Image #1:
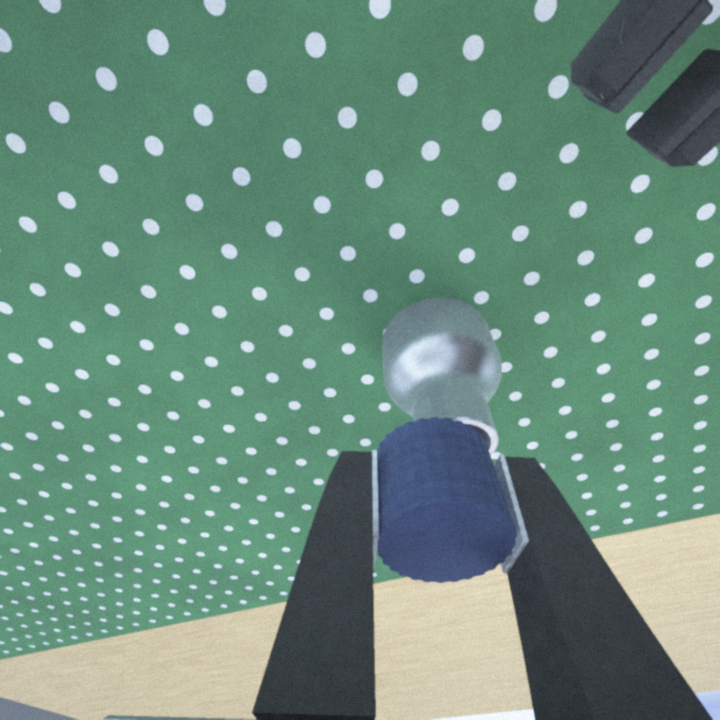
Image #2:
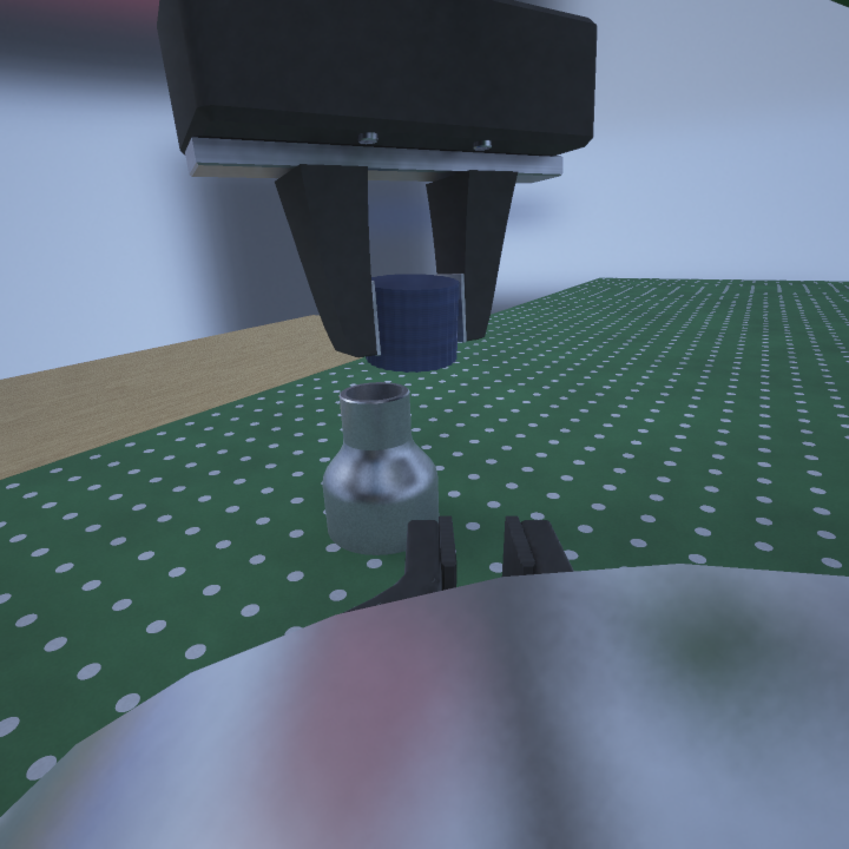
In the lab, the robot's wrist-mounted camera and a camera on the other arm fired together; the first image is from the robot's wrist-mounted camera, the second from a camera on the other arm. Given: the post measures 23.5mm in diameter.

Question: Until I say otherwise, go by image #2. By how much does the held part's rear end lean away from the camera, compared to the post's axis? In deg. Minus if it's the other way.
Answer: -4.4

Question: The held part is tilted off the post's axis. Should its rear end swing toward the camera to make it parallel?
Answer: no

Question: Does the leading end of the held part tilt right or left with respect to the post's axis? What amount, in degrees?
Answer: left, 2.0 deg

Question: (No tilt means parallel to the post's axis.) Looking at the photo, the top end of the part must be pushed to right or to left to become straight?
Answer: left

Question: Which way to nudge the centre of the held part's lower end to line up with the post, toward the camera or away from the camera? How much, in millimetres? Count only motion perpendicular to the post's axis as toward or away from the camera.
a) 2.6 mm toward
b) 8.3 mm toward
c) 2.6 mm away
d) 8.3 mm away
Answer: c

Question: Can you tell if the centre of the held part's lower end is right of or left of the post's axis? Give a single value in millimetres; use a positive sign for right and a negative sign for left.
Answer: +12.8
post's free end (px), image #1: (457, 446)
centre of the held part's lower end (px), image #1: (430, 459)
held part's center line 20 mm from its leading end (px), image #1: (443, 528)
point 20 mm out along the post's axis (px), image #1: (471, 507)
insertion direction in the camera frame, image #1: [0.01, -0.62, 0.78]
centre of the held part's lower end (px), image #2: (411, 357)
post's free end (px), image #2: (374, 391)
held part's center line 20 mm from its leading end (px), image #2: (411, 294)
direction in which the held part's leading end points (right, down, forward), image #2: [-0.01, 0.91, 0.42]
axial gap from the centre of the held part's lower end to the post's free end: 11.6 mm
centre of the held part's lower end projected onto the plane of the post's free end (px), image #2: (412, 391)
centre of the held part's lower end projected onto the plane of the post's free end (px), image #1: (425, 426)

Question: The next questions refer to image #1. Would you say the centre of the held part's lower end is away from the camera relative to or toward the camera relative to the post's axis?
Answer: toward

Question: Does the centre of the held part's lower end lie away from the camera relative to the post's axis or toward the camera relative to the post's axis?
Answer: toward
